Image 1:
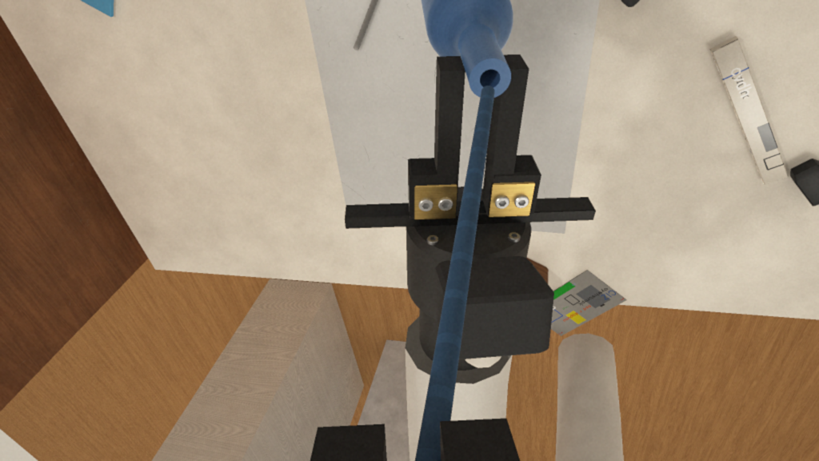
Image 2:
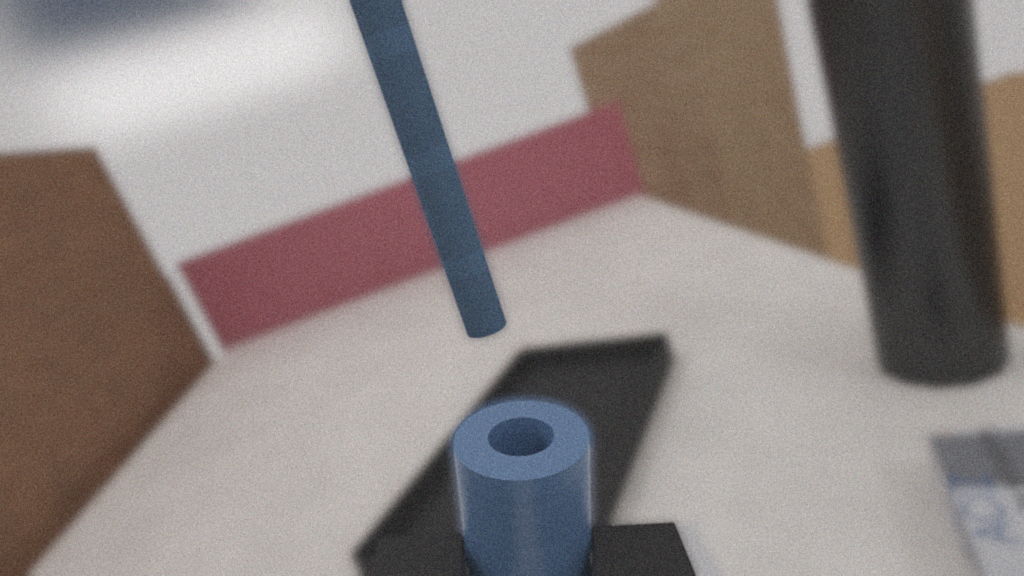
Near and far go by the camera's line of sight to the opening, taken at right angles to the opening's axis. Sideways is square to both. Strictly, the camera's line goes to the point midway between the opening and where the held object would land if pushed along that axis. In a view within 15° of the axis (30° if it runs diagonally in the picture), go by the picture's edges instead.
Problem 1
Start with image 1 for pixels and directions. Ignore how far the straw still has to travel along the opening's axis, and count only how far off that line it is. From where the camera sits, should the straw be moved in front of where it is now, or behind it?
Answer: behind

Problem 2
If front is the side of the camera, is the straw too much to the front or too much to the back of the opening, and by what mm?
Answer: Too much to the front, 2 mm.

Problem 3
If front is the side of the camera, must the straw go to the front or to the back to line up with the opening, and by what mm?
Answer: To the back, 2 mm.

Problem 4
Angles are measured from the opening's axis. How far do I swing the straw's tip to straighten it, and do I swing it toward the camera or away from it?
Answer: 6°, toward the camera

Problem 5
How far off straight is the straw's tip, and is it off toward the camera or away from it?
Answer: 6°, away from the camera

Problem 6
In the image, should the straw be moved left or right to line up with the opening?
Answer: Right

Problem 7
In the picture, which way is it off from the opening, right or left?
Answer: left

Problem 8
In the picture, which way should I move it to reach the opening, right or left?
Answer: right

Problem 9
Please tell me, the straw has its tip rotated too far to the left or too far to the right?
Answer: Too far to the right.

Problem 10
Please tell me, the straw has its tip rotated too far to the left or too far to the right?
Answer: Too far to the right.
